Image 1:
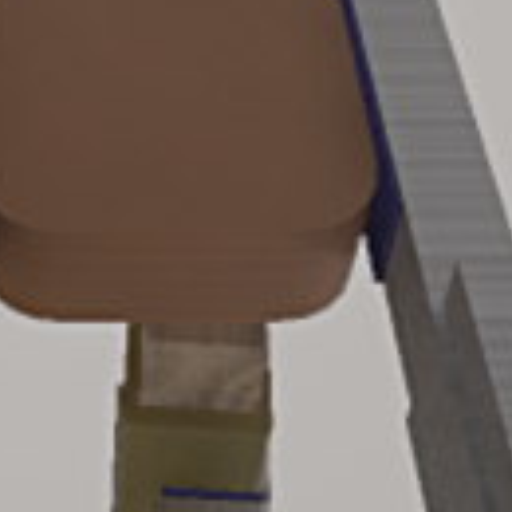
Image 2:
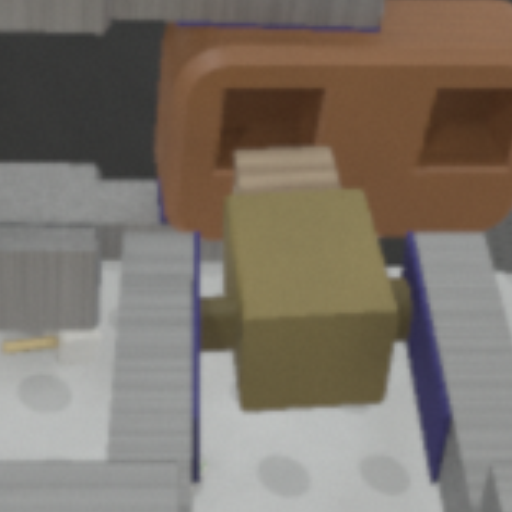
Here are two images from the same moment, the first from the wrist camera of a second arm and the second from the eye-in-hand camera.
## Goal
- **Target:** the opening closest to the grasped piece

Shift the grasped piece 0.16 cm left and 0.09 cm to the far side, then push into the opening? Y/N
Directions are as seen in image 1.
No. Swing the grasped piece's back end 3° to the far side, pivoting on its tip. Twist it 5° clockwise, as seen from its back end. Then make that move, and slide it straight in.
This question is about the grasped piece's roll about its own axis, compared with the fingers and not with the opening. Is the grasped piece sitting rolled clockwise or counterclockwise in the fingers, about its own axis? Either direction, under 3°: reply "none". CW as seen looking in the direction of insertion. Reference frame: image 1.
none
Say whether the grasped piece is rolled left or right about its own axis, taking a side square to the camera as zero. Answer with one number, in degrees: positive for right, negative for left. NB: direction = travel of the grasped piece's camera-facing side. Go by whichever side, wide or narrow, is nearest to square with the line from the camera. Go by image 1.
+7
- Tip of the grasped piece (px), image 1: (206, 297)
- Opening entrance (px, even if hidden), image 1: (203, 209)
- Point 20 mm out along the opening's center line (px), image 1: (188, 318)
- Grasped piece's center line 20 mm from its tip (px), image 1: (192, 399)
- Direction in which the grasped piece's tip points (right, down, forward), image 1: [0.00, -0.73, -0.68]
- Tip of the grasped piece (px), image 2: (279, 183)
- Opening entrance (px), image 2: (270, 132)
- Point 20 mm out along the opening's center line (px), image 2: (295, 219)
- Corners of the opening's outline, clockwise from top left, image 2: (226, 91), (326, 91), (311, 171), (216, 172)
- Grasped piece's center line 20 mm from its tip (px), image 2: (300, 282)
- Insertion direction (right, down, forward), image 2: [-0.13, -0.68, 0.72]
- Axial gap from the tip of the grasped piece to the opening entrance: 1.39 cm
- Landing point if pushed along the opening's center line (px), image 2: (263, 125)
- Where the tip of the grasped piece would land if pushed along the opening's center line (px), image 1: (218, 219)
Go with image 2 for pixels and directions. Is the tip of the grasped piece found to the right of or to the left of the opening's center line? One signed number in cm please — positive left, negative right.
+0.07
